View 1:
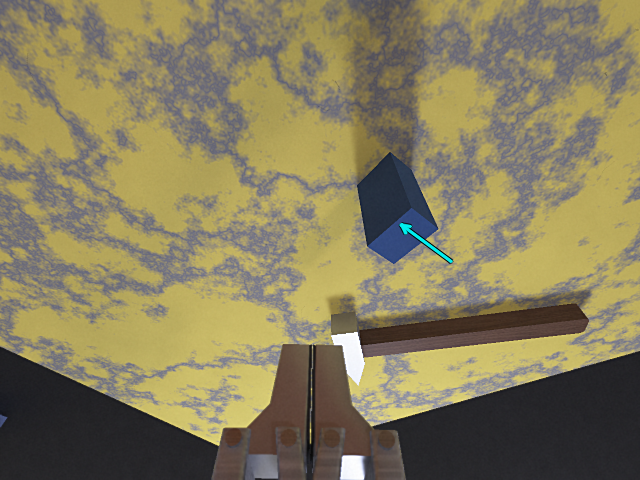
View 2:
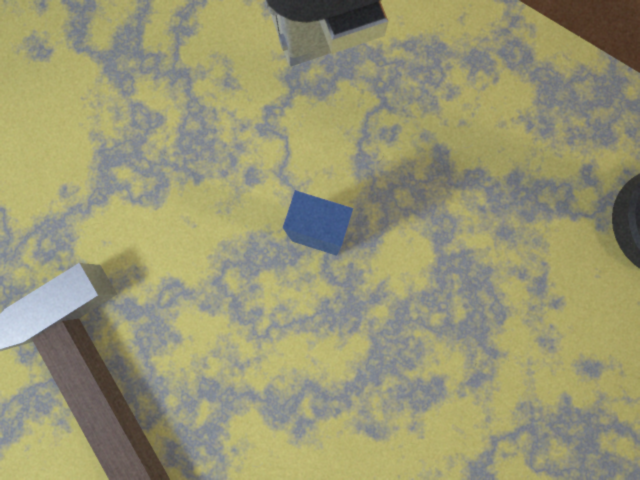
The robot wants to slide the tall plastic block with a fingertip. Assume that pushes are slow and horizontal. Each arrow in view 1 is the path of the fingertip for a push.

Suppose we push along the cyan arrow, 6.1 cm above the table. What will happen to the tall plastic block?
It starts to tip over.

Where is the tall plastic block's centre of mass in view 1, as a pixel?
[391, 204]
